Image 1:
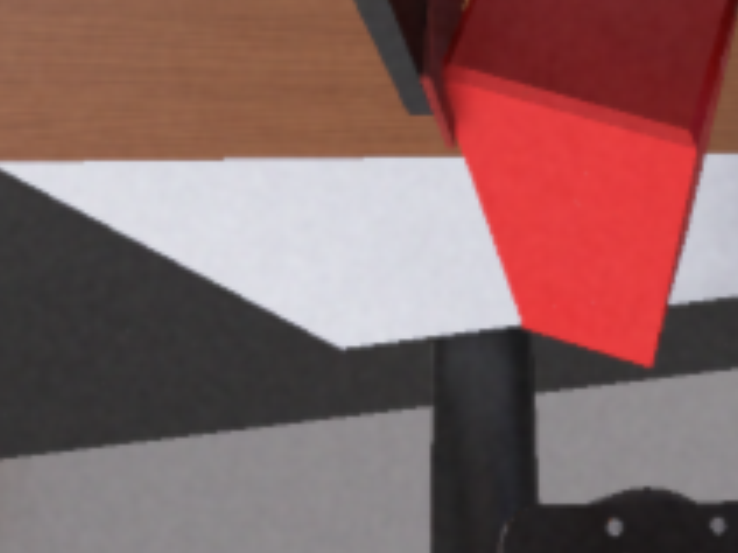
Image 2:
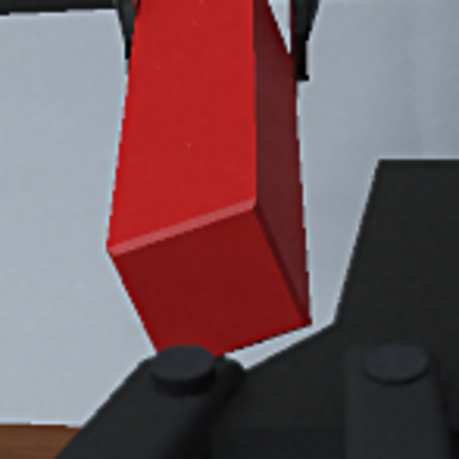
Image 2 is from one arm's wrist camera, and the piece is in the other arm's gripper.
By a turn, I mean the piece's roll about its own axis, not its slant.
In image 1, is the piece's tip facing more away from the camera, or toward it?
away
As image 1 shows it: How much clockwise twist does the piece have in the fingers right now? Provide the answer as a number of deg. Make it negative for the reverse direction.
+18
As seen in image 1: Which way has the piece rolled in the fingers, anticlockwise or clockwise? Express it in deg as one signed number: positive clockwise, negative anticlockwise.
+18
